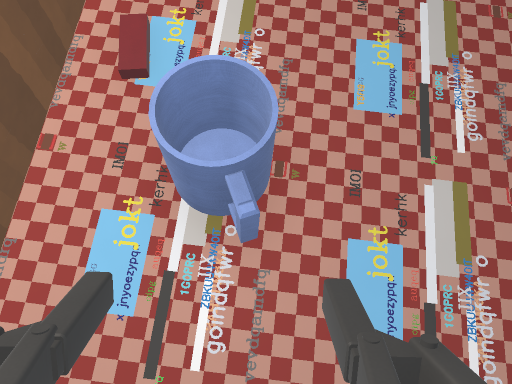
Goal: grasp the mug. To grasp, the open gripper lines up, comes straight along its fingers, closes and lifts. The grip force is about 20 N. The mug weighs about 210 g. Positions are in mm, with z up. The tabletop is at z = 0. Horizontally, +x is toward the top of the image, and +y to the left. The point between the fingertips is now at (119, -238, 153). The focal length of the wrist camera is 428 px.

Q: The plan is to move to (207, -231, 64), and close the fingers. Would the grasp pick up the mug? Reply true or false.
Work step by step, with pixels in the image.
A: Open fingertips: (160, 164) and (279, 167)
Their height above the table: 64 mm
Way in: clear.
The fingers overlap it by 27 mm from their tips.
Width at the pads: 42 mm
Once gripped, the pads press on it head-on.
Weight: about 210 g
Center of mass: (221, 154)
The pads can hold that.
Answer: true

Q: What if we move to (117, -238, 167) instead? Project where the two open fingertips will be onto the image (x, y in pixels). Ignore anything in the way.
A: (99, 288) and (330, 295)

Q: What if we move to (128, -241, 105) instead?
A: (151, 284) and (310, 289)
